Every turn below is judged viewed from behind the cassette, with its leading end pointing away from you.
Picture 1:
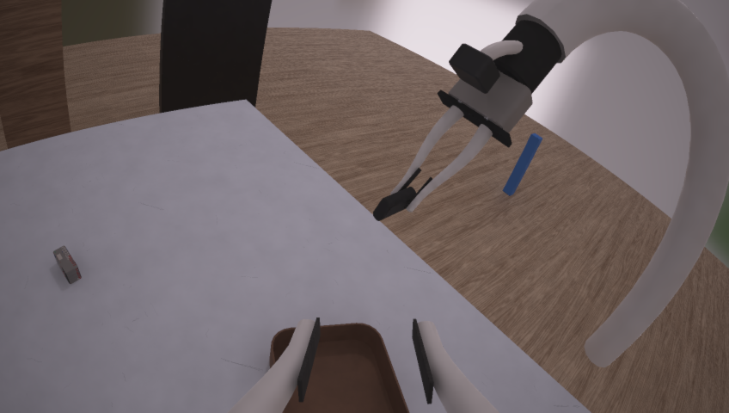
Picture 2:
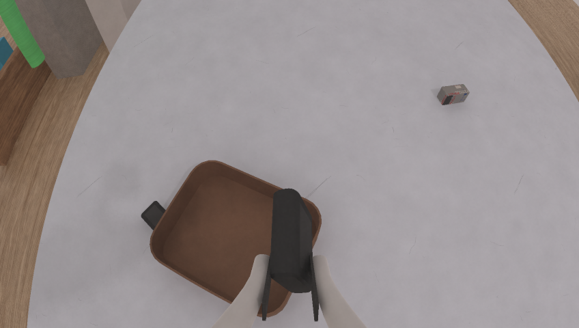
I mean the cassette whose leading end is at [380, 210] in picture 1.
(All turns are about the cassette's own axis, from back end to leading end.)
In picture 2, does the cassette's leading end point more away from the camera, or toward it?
away
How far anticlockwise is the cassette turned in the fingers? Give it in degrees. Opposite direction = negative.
17.2
